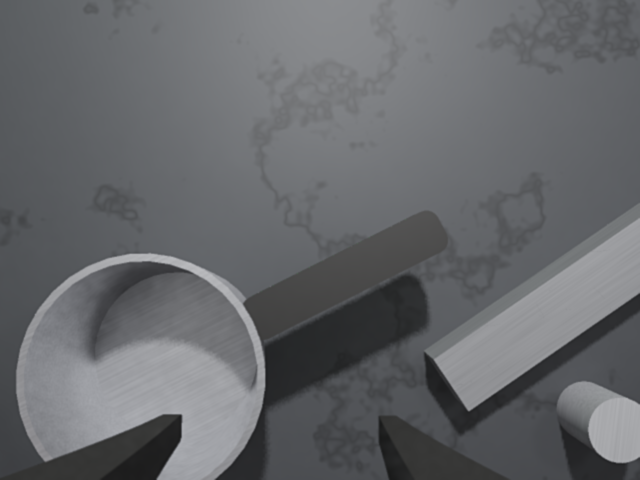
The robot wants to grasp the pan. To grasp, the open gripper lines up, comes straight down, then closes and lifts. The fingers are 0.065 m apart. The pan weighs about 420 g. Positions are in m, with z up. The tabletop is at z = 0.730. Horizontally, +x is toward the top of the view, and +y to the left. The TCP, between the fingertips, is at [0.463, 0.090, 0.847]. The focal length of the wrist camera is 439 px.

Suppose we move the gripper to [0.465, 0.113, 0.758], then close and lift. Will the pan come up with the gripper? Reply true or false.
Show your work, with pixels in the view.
Open fingertips: [190, 357] and [312, 359]
Their height above the table: 0.028 m
Way in: clear.
The fingers overlap it by 0.028 m from their tips.
Width at the pads: 0.007 m
Once gripped, the pads press on it head-on.
Weight: about 420 g
Center of mass: [178, 354], 0.048 m horizontally from the middle of where it's gripped
The pads can hold that.
Answer: true
